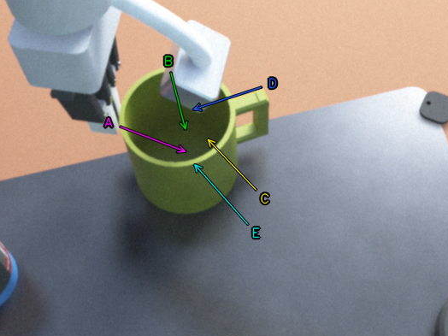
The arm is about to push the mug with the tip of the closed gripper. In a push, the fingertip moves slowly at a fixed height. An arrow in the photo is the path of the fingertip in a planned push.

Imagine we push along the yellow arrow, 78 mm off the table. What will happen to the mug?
It slides along with almost no turn.
